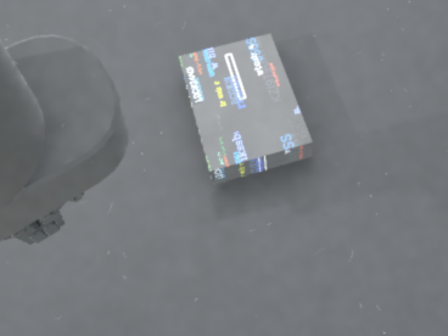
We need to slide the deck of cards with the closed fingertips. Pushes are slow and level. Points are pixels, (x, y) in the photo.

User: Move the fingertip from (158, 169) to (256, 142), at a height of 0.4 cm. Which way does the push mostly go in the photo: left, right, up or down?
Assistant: right

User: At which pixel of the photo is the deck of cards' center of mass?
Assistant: (243, 104)

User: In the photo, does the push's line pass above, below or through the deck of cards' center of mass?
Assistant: Below it

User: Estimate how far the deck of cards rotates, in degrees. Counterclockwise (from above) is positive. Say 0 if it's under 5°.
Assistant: 39
